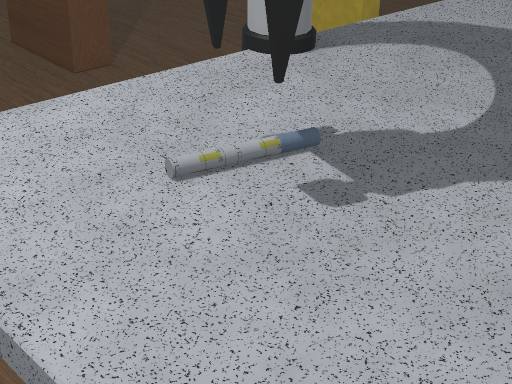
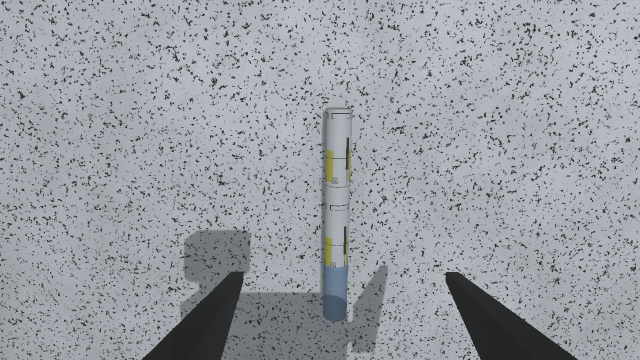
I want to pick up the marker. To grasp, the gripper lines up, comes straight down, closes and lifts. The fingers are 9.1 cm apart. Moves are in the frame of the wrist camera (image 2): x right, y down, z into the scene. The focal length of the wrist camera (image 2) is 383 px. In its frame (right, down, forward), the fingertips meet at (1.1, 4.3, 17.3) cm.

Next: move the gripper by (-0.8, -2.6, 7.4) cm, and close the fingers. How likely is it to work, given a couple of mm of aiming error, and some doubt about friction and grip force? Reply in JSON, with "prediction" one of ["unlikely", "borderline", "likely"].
{"prediction": "likely"}

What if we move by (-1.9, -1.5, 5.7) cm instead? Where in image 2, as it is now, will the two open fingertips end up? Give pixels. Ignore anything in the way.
(230, 226) and (382, 226)

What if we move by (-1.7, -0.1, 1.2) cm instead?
(213, 267) and (403, 268)

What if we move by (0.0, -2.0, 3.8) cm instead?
(257, 221) and (422, 221)

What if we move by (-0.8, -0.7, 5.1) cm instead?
(247, 242) and (403, 242)

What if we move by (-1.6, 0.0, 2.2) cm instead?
(221, 264) and (400, 265)

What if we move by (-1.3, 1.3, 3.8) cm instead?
(233, 281) and (399, 281)

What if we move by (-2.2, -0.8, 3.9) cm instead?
(218, 242) and (382, 242)

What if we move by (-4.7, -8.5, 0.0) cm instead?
(138, 86) and (340, 85)
